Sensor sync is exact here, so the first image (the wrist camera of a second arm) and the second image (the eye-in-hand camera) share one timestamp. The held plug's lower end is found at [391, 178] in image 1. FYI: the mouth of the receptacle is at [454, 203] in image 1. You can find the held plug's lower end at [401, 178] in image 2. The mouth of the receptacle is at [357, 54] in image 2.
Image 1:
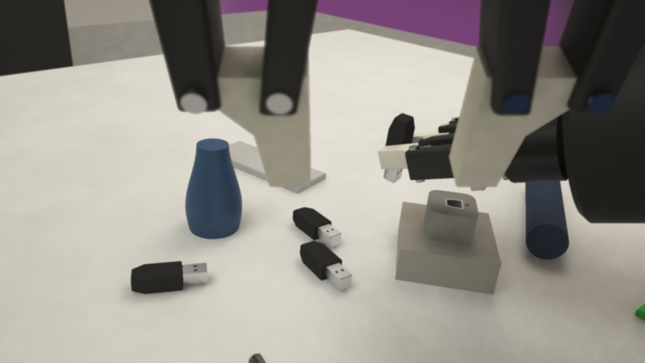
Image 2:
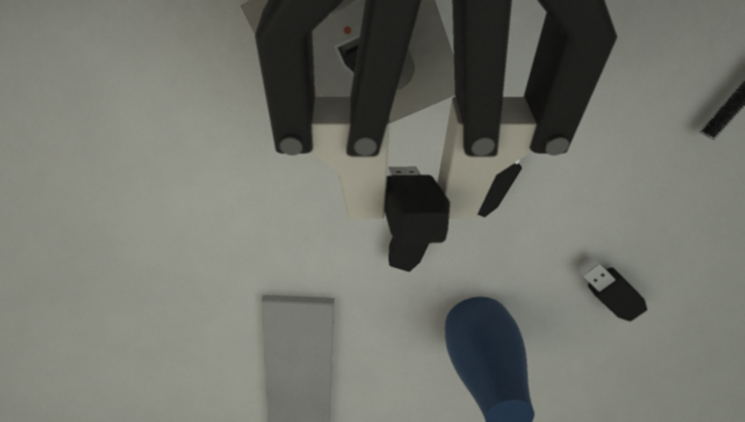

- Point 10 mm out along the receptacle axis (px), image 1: [457, 186]
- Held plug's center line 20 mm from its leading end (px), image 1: [398, 145]
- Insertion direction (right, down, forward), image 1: [-0.07, 0.89, 0.44]
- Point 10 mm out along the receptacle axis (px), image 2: [357, 60]
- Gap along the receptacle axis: 9.0 mm
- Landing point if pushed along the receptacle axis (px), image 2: [399, 167]
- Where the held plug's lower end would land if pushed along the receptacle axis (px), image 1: [389, 193]
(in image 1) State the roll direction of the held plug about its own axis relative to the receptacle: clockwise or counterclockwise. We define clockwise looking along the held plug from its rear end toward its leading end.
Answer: Clockwise
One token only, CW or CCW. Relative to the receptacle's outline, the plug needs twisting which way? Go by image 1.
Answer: CCW
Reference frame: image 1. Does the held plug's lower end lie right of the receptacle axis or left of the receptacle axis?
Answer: Left
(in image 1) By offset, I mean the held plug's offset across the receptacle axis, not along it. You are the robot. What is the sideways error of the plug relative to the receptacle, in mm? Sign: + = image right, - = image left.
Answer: -34.8 mm
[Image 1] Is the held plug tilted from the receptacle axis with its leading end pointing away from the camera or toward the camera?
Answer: Away
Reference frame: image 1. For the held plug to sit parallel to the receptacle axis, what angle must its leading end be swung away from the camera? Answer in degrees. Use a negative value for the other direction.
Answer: -4
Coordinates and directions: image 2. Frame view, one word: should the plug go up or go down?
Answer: up
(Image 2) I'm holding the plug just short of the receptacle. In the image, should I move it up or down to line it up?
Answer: up
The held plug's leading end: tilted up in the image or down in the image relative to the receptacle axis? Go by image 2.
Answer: Down
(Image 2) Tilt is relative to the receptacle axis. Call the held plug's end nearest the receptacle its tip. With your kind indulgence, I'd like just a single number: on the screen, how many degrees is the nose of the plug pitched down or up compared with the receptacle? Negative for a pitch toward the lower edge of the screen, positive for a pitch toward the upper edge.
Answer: -5°
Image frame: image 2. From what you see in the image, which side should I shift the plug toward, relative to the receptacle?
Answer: The left
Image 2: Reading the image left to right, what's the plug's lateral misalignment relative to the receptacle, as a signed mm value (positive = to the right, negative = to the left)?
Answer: +12.5 mm
